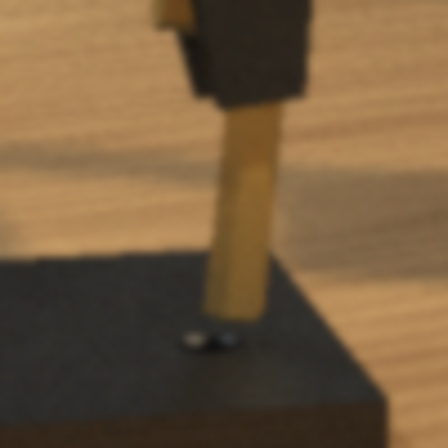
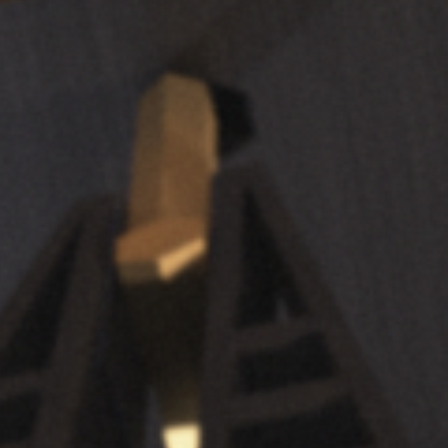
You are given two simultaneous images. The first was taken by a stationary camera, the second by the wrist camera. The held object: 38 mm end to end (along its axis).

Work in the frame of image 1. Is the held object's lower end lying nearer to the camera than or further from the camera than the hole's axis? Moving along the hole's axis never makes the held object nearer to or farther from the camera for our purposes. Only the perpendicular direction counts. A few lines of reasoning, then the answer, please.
Image 1: leading end at [233, 315], hole at [209, 344]
Image 2: leading end at [176, 108], hole at [213, 122]
Let g be the gap along the axis, d the offset away from image 1's camera, and s the offset to the right in image 1
s ≈ 2.5 mm
In image 1 it looks 3.1 mm out along the axis: 0.96 g + 0.27 d = 3.1
In image 2 it looks -3.2 mm across the axis (right is positive): -1.0 d + 0.01 s = -3.2
Solving: g = 2.3 mm, d = 3.2 mm
So: further
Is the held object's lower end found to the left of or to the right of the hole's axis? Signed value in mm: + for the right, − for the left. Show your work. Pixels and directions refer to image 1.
Leading end at [233, 315], hole at [209, 344]
Gap along the axis ≈ 2.4 mm
Pushed straight in, it lands at [233, 336]
Its miss has a component of 23.1 px to the right
Scale that way ≈ 9.09 px/mm
Offset = 23.1 / 9.09 = 2.5 mm
So: 2.5
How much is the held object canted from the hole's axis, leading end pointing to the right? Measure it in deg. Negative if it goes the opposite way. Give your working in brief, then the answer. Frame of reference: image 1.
Leading end at [233, 315]
20 mm back along its center line: [251, 138]
If it were straight, that would be at [233, 138]
The difference has a component of 18.9 px to the right
At about 9.11 px/mm, that's 18.9 / 9.11 = 2.1 mm
Its tail end leans asin(2.1 / 20) = 6° that way, so its leading end points to the left
So: -6
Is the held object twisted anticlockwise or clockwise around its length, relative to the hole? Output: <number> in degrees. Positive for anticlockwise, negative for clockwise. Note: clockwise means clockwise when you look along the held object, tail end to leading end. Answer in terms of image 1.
4
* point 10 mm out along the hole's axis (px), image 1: [209, 255]
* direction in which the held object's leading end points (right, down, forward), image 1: [-0.11, 0.99, 0.11]
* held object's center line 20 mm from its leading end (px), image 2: [174, 198]
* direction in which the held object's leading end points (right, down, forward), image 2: [-0.07, -0.19, 0.98]
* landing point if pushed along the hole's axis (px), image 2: [176, 96]
